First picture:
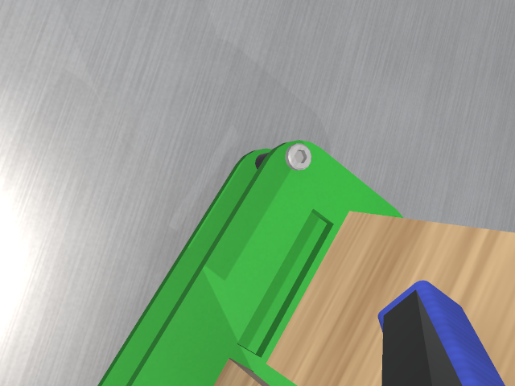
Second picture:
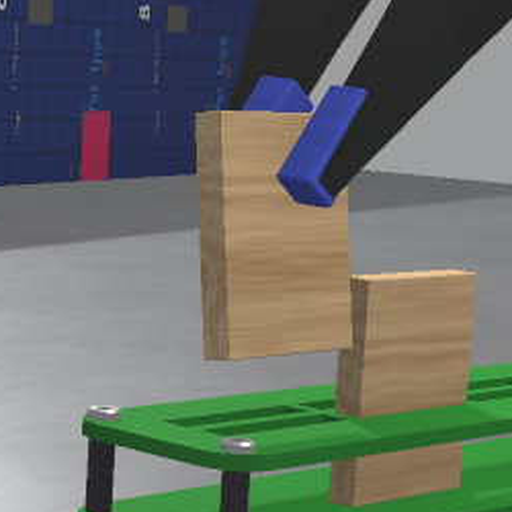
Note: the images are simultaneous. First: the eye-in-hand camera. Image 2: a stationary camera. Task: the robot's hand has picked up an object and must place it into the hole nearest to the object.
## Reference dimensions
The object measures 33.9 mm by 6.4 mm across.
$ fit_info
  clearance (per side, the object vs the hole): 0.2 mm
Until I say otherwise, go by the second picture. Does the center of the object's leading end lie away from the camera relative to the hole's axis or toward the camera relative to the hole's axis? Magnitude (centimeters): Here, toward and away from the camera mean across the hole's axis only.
Away, 0.01 cm
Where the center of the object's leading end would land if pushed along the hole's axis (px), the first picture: (288, 281)
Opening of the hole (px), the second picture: (275, 424)
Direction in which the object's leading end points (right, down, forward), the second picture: [0.03, 1.00, 0.05]
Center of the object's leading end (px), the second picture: (280, 354)
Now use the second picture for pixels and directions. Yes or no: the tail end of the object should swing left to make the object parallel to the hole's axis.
No
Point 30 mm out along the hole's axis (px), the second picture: (286, 264)
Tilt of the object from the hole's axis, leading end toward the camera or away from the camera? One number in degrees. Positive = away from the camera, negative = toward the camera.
-5.2
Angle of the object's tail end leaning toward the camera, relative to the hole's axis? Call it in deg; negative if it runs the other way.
-5.2
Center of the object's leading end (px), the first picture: (319, 291)
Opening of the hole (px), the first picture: (287, 281)
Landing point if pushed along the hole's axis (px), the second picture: (275, 424)
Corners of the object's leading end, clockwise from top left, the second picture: (203, 360), (327, 348), (352, 348), (229, 360)
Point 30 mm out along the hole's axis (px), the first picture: (372, 307)
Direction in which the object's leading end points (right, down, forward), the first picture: [-0.51, -0.06, 0.86]
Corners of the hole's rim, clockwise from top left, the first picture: (313, 208), (333, 224), (261, 357), (237, 343)
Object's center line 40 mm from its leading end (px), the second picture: (272, 137)
